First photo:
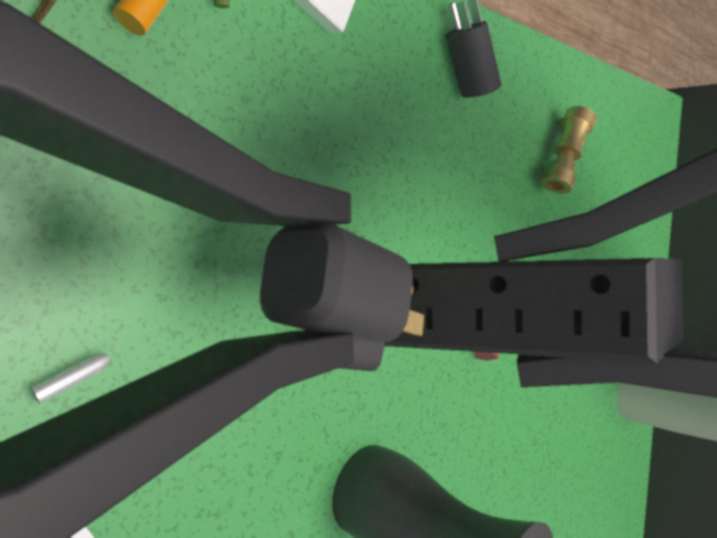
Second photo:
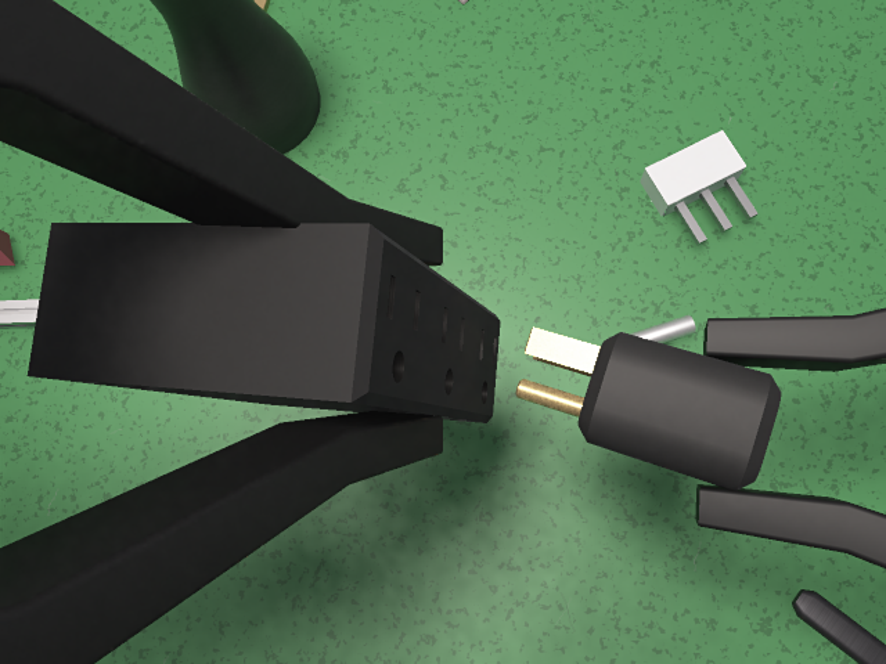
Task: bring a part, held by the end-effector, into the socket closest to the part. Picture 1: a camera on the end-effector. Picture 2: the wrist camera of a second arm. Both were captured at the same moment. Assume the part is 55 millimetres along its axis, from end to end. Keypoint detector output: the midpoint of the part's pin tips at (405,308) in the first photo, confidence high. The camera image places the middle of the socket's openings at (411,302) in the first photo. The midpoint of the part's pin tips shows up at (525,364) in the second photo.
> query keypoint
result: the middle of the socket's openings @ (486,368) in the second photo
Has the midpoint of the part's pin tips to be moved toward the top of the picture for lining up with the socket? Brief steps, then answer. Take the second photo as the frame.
Tip at (525,364), socket at (486,368)
Gap along the axis ≈ 10.3 mm
Pushed straight in, it lands at (484,361)
Its miss has a component of 7.1 px toward the top of the picture
Scale that way ≈ 4.09 px/mm
Offset = 7.1 / 4.09 = 1.7 mm
=> No
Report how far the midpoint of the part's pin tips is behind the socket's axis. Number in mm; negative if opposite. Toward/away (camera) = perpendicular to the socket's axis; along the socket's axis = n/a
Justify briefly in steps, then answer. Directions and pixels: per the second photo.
The second photo: tip at (525,364), socket at (486,368)
The first photo: tip at (405,308), socket at (411,302)
Let g be the gap along the axis, d the offset away from the second photo's camera, and s the offset downward in the second photo
s ≈ -1.7 mm
In the second photo it looks 9.2 mm out along the axis: 0.97 g + 0.25 d = 9.2
In the first photo it looks 2.3 mm out along the axis: 0.47 g + 0.88 d - 0.01 s = 2.3
Solving: g = 10.2 mm, d = -2.9 mm
=> -2.9
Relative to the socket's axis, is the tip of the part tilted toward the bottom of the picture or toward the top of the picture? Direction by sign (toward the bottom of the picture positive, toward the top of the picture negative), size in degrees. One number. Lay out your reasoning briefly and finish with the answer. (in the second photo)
Tip at (525,364)
50 mm back along its center line: (740,430)
If it were straight, that would be at (750,377)
The difference has a component of 53.3 px toward the bottom of the picture
At about 4.56 px/mm, that's 53.3 / 4.56 = 11.7 mm
Its rear end leans asin(11.7 / 50) = 14° that way, so its tip points toward the top of the picture
=> -14
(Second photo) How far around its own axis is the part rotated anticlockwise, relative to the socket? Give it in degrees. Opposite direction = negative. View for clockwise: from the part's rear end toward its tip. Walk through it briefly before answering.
Across its tip, its midline runs from (515,396) to (536,331)
Matched to the socket, that would run from (515,396) to (536,331)
So it's rolled about 0°
=> 0
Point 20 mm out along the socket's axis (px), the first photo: (381,305)
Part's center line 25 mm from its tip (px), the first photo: (361,293)
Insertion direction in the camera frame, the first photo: [0.54, -0.01, 0.84]
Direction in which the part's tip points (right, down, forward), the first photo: [0.57, 0.22, 0.79]
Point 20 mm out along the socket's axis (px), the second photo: (567,373)
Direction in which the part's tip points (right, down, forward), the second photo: [-0.92, -0.28, 0.29]
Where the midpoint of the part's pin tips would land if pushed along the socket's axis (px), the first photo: (420,306)
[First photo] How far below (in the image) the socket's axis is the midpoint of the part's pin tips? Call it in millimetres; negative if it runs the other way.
+1.8
